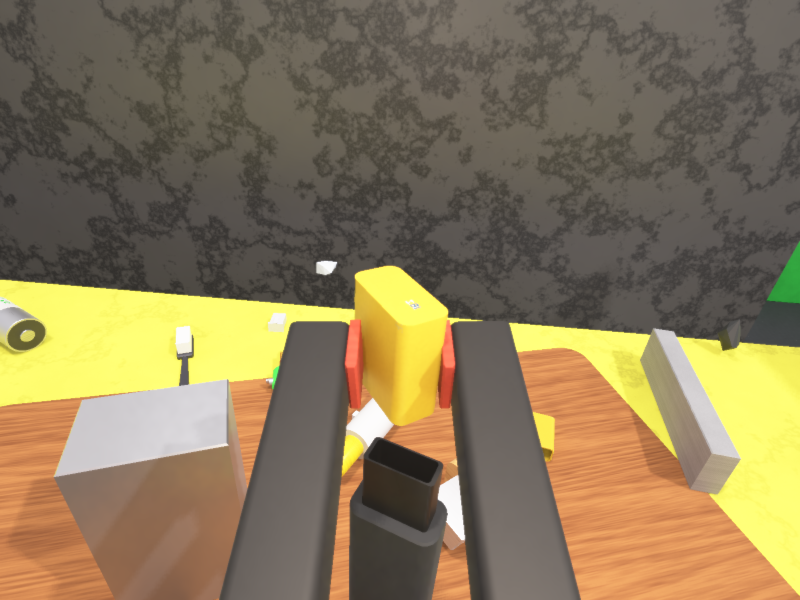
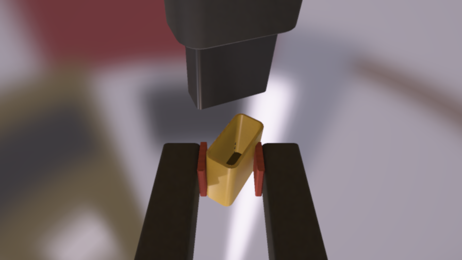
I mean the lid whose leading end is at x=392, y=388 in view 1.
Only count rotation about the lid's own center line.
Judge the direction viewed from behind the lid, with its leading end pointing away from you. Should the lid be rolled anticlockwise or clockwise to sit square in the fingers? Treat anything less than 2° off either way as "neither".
clockwise
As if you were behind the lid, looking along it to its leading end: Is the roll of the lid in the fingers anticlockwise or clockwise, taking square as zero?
anticlockwise
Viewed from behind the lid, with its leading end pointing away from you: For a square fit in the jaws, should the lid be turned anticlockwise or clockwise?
clockwise
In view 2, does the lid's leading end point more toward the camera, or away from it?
toward
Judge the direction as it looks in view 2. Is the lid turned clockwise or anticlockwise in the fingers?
clockwise
